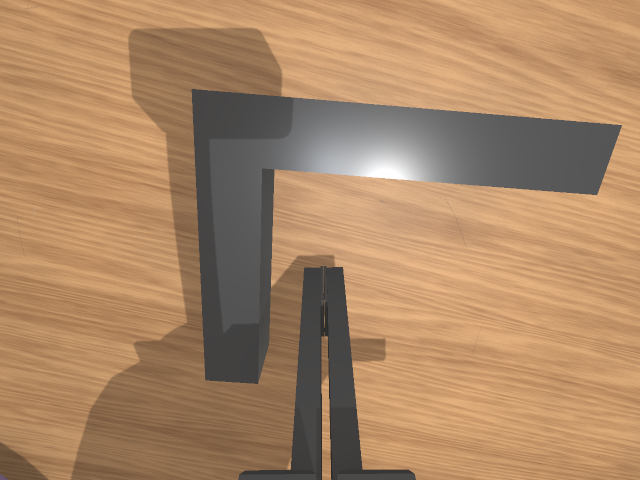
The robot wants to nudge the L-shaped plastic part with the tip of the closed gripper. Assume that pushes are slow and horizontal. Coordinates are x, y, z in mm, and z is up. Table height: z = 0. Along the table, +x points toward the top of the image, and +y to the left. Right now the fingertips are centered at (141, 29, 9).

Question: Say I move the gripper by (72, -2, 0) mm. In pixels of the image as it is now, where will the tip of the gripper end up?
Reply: (330, 122)

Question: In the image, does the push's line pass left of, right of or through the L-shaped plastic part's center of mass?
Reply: Through it

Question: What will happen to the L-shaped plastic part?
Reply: It slides along with almost no turn.

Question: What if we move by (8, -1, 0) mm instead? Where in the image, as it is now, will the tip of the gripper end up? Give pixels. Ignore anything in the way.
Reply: (325, 269)

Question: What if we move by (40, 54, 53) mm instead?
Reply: (119, 230)

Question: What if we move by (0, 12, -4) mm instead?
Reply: (299, 280)
